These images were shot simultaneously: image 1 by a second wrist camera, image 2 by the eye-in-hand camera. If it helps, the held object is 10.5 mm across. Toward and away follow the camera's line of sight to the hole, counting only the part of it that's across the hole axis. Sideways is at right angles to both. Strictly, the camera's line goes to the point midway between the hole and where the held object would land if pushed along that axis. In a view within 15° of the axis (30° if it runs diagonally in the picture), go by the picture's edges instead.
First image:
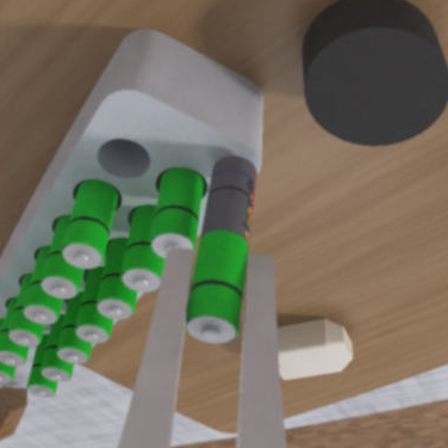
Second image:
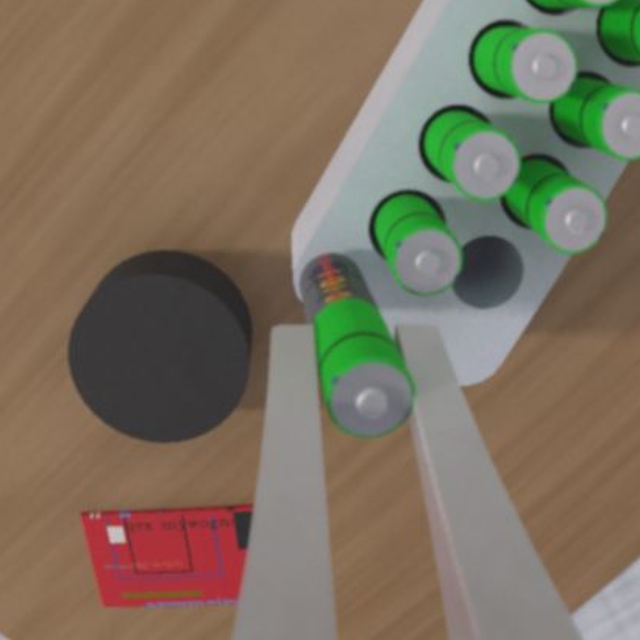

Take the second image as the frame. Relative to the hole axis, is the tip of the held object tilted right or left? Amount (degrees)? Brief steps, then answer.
Tip at (330, 283)
30 mm back along its center line: (355, 353)
If it were straight, that would be at (343, 354)
The difference has a component of 10.5 px right
At about 7.65 px/mm, that's 10.5 / 7.65 = 1.4 mm
Its tail end leans asin(1.4 / 30) = 3° that way, so its tip points left
Answer: Left, 3°
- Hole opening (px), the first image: (123, 159)
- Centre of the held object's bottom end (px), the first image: (235, 171)
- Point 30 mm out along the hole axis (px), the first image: (100, 256)
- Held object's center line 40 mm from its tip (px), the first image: (213, 313)
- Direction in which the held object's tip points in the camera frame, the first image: [0.13, -0.82, 0.55]
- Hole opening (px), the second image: (487, 272)
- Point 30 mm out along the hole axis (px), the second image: (537, 337)
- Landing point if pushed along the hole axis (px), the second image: (330, 278)
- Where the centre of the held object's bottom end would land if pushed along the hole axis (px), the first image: (235, 164)
